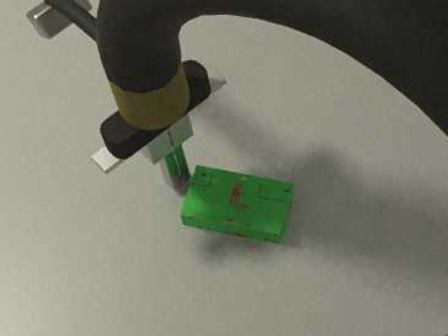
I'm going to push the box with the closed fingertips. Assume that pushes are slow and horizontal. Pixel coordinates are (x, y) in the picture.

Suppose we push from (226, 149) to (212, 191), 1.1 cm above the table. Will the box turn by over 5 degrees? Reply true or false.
true
